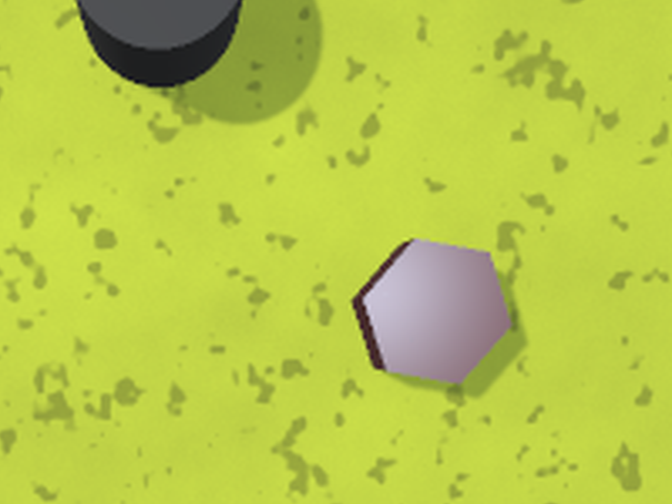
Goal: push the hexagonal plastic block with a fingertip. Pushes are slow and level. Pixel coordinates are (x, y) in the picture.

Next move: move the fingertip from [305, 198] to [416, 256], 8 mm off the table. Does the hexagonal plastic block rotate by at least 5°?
Yes.
